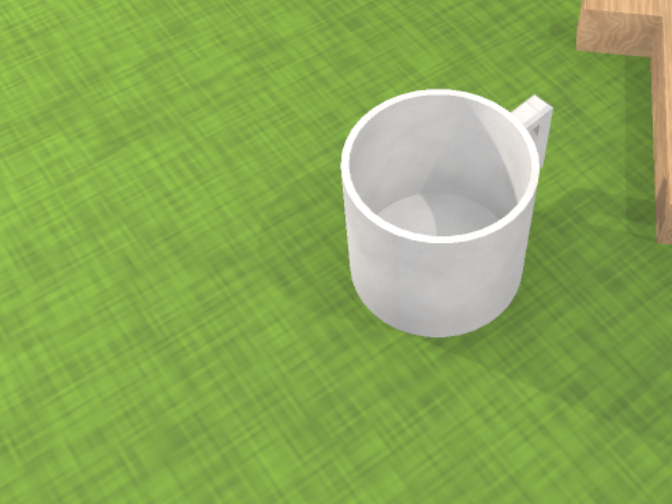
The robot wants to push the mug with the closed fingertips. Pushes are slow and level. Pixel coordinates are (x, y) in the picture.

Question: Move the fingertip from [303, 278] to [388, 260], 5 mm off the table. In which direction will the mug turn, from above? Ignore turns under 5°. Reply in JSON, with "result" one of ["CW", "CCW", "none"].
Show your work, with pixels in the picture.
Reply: In the picture, it goes mostly right.
The center of mass is at [446, 216]. Projected to the push's height, it's at [444, 248].
The push's line passes through the center of mass.
Pushing right, through the center of mass, slides it with almost no turn.
Answer: {"result": "none"}
